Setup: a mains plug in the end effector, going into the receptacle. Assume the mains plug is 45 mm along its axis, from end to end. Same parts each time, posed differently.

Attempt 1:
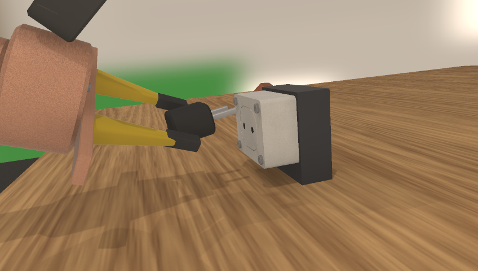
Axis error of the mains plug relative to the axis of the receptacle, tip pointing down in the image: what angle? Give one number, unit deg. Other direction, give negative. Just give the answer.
-9

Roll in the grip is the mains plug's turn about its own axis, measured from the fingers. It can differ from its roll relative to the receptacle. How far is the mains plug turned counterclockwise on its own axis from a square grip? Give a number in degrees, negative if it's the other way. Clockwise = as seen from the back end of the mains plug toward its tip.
+26
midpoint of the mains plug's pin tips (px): (231, 109)
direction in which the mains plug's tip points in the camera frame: [0.91, -0.31, 0.28]

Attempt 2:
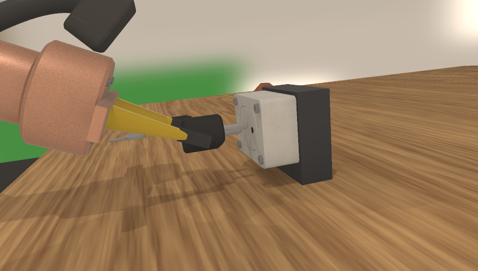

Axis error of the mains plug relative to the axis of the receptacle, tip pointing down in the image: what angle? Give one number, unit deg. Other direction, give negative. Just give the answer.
0

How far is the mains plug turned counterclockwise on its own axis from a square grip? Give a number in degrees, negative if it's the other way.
+22
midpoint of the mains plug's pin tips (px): (244, 127)
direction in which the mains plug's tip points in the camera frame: [0.95, -0.15, 0.26]

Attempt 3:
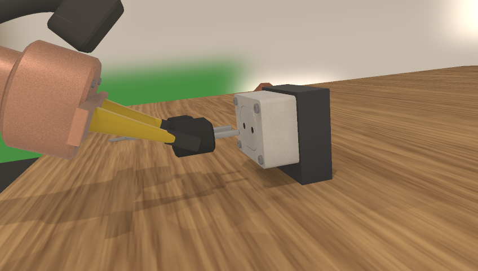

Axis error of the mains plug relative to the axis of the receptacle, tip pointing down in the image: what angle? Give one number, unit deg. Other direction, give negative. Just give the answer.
0

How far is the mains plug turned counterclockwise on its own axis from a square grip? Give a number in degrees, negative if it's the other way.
0
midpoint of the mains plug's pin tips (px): (235, 129)
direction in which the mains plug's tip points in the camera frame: [0.95, -0.15, 0.26]

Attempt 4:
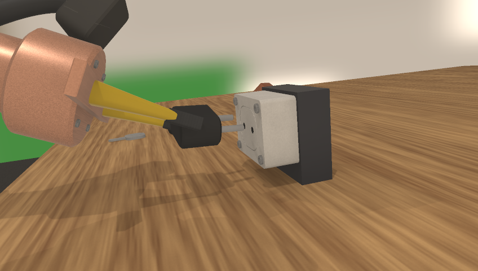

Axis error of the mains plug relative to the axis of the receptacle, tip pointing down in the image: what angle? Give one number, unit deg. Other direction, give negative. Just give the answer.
+3

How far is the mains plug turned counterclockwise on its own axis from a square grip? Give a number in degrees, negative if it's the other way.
-29
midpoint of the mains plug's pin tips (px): (237, 122)
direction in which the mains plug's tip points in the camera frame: [0.92, -0.09, 0.39]

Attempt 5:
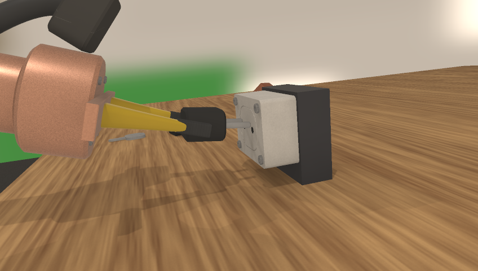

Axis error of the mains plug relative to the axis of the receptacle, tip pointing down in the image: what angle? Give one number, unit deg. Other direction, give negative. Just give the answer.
+7

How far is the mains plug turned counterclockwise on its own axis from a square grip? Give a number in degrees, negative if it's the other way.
0
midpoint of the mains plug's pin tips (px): (245, 123)
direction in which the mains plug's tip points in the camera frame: [0.96, -0.03, 0.28]

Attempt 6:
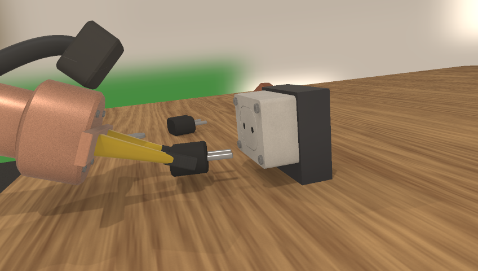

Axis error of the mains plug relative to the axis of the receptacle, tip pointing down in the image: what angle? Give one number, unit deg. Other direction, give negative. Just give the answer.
+3

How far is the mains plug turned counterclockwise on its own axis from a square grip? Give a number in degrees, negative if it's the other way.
0
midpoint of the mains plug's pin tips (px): (232, 153)
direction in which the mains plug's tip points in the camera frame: [0.99, -0.11, 0.07]

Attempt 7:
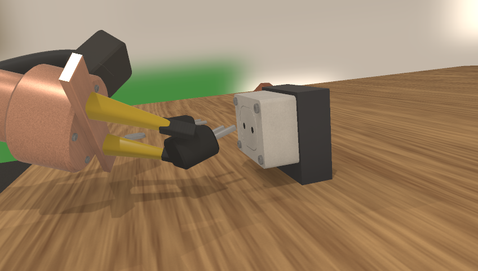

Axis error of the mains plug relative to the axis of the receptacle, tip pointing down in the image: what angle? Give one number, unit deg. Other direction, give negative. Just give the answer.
-17

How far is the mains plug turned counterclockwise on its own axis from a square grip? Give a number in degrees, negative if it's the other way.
-32
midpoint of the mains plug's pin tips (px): (229, 127)
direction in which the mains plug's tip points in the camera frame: [0.82, -0.42, 0.40]

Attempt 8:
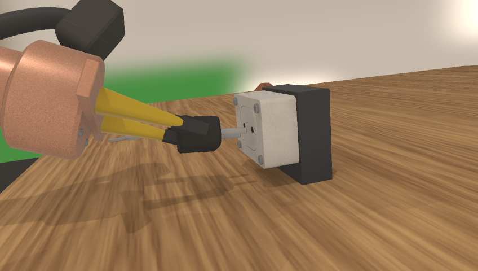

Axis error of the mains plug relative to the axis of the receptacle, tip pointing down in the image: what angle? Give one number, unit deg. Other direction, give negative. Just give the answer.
+6

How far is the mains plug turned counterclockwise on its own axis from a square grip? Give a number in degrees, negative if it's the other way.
-1
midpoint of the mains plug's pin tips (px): (243, 132)
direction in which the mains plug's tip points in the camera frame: [0.97, -0.05, 0.23]
